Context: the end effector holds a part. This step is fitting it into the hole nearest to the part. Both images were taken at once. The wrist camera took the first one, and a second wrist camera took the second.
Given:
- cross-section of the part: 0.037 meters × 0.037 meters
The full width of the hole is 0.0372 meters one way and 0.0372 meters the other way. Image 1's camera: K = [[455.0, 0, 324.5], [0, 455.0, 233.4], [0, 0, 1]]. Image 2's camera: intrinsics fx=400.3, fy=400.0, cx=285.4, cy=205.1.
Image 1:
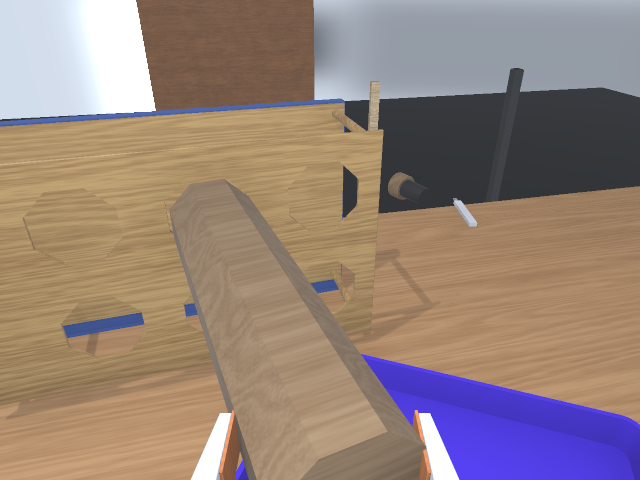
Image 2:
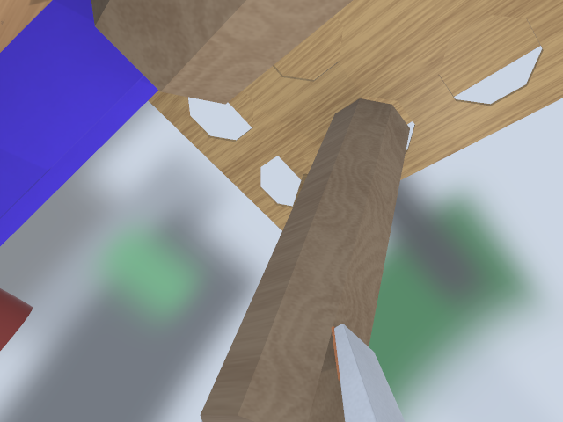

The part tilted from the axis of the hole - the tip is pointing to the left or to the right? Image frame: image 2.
Right
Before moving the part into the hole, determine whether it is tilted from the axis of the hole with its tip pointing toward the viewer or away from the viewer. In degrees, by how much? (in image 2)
Toward, 4 degrees
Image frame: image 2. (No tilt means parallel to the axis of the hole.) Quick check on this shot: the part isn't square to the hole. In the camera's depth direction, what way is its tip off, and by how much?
Toward the camera, 4°
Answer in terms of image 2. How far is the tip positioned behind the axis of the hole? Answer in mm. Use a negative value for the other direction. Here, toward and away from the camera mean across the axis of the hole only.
0
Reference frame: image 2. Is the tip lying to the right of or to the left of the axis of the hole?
Left
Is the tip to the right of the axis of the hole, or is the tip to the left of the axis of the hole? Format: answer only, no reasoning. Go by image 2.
Left
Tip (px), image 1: [212, 217]
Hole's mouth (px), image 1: [208, 212]
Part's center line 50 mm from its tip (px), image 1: [238, 271]
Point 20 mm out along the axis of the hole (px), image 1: [211, 231]
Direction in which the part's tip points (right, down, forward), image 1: [-0.40, -0.45, 0.80]
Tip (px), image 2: [369, 134]
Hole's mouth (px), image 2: [373, 132]
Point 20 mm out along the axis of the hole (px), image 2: [371, 153]
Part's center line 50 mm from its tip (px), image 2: [348, 199]
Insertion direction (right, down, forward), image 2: [0.22, -0.62, 0.75]
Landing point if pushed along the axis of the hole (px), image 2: [369, 131]
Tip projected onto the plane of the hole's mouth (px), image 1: [211, 215]
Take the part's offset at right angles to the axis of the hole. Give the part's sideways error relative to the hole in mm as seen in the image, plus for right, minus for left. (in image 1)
+1 mm
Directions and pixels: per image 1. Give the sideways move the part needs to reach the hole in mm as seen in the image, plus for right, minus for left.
-1 mm
